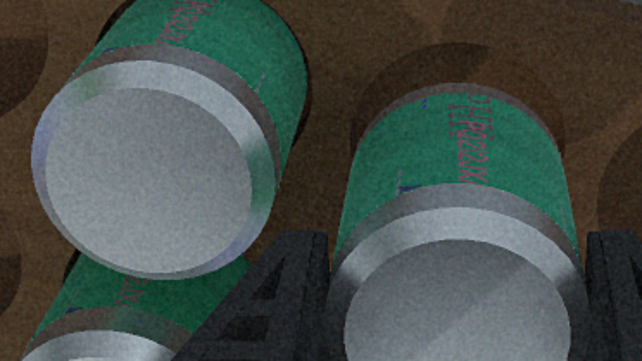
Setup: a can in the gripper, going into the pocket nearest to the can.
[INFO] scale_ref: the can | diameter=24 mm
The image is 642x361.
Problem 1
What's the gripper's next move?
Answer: It's lined up and straight, so slide it straight in.
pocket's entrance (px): [457, 144]
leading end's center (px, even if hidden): [457, 174]
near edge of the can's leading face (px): [457, 93]
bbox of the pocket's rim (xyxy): [350, 43, 564, 238]
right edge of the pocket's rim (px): [565, 144]
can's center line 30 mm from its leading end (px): [457, 315]
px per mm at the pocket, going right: 8.3
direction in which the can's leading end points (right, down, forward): [0.00, -0.41, 0.91]
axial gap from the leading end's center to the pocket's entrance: 0.81 cm
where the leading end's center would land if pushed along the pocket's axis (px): [457, 145]
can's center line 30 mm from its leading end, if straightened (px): [457, 315]
